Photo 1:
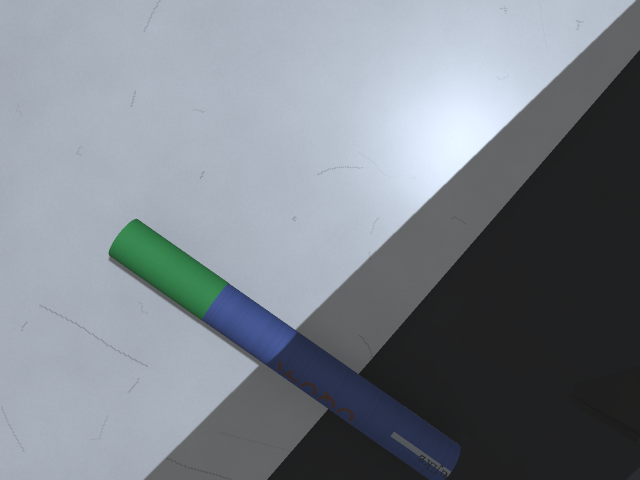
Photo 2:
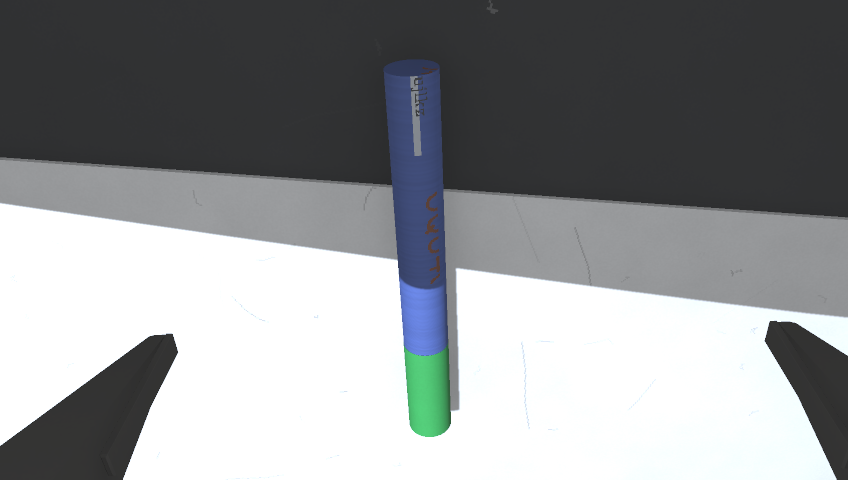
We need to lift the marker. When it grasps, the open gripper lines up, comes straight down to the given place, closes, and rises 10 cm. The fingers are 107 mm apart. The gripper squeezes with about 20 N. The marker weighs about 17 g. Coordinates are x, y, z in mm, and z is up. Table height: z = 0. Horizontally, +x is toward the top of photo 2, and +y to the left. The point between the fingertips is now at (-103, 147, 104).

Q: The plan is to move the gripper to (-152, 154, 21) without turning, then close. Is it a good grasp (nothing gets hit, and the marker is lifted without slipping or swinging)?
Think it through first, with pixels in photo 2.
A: Open fingertips: (267, 295) and (602, 288)
Their height above the table: 21 mm
Way in: clear.
Between the pads: nothing. They close 5 mm short of it.
Answer: No

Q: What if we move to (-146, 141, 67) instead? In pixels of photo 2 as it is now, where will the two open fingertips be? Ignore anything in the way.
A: (276, 380) and (690, 373)

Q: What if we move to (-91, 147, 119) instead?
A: (131, 341) and (823, 327)
